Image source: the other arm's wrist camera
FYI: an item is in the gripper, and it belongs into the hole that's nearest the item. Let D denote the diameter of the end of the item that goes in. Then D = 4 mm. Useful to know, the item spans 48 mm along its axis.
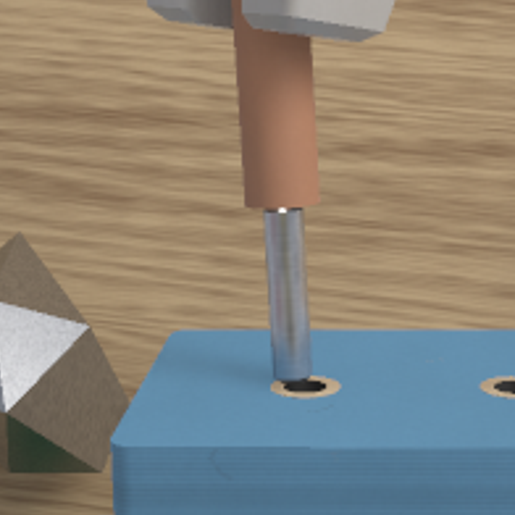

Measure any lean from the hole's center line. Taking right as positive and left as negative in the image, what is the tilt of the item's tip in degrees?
3°
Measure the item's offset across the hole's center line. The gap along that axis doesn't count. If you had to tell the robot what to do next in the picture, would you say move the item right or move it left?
I'd say move it right.
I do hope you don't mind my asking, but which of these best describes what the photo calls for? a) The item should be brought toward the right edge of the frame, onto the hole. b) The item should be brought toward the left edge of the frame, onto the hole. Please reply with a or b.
a
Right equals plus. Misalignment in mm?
-1 mm
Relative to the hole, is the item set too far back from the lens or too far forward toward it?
Too far back from the lens, 1 mm.
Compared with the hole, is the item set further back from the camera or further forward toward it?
Further back
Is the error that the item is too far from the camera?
Yes
